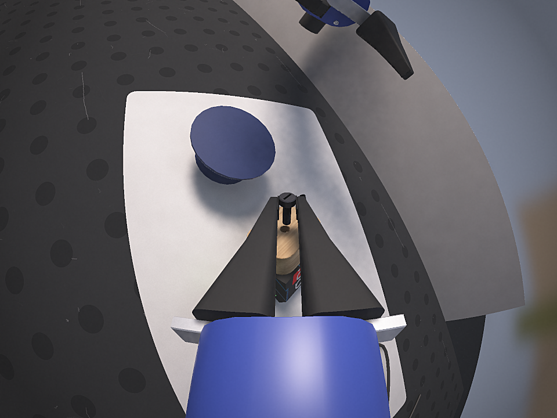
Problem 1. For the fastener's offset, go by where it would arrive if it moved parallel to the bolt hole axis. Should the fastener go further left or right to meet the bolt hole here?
left

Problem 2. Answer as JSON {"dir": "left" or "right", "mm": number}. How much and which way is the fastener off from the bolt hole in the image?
{"dir": "right", "mm": 1}

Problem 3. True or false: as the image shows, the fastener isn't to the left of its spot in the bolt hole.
True
